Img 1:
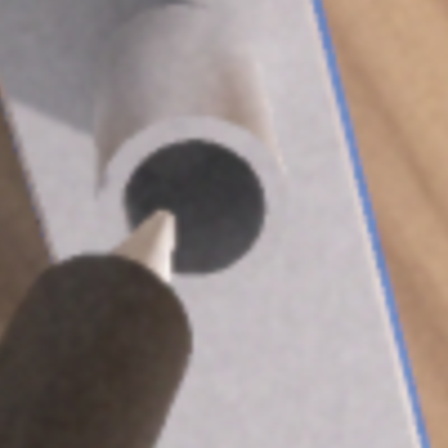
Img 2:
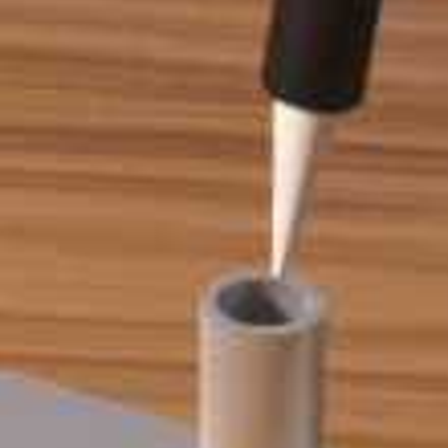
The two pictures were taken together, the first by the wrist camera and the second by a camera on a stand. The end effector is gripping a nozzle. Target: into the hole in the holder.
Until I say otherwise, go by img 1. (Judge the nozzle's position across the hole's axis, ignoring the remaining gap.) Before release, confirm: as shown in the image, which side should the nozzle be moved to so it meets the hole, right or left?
Right
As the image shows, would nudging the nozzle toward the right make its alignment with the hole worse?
No
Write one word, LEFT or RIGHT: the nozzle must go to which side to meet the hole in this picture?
RIGHT
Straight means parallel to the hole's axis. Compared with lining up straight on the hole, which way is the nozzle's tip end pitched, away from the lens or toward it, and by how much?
Away from the lens, 1.6°
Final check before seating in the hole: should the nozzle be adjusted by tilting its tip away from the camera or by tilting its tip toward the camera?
It should be adjusted by tilting its tip 1.6° toward the camera.
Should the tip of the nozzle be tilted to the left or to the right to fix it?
The tip should be tilted to the left.
